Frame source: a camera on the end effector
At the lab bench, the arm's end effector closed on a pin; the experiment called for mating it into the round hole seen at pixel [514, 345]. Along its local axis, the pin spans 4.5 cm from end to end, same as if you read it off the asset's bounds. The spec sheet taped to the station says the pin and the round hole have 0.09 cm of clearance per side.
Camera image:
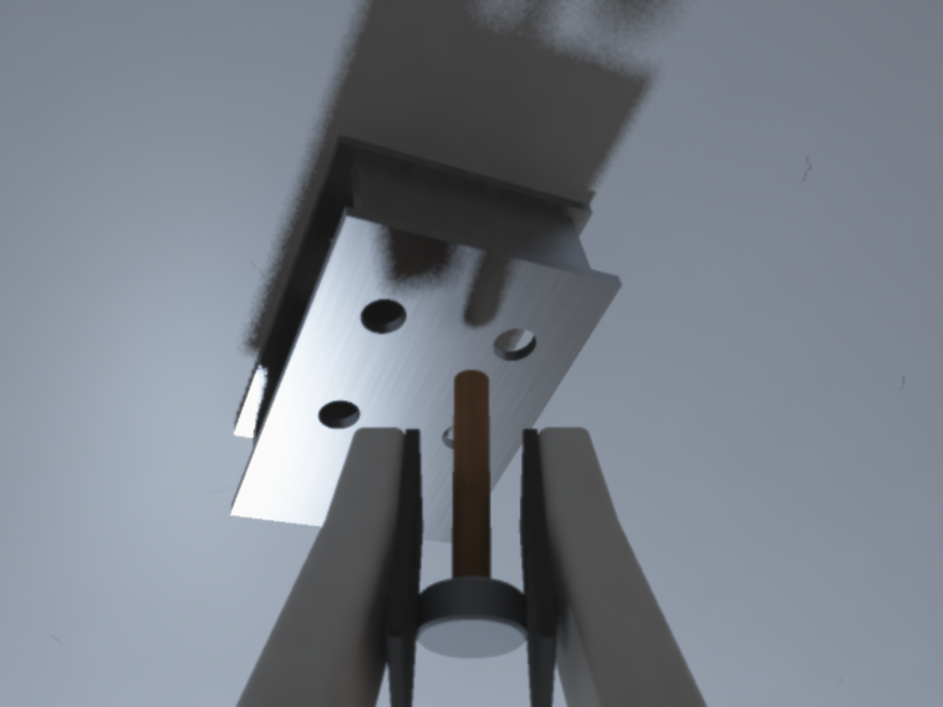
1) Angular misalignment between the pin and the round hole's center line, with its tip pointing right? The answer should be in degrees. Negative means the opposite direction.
+10

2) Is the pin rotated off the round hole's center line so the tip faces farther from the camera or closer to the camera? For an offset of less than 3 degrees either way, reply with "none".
Closer

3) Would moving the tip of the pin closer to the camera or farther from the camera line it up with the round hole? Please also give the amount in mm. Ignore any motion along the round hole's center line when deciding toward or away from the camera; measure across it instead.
2 mm farther

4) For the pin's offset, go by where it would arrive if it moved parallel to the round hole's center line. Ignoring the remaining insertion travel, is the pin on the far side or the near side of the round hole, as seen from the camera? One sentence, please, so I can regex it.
It is on the near side.
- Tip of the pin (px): (471, 380)
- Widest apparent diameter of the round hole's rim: 44 px
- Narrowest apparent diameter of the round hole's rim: 32 px
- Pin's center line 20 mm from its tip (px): (471, 484)
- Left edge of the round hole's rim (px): (493, 350)
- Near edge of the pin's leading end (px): (468, 369)
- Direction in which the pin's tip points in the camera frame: [0.00, -0.80, 0.60]
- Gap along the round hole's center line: 8 mm
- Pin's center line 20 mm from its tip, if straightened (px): (490, 470)
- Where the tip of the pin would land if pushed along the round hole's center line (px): (465, 349)
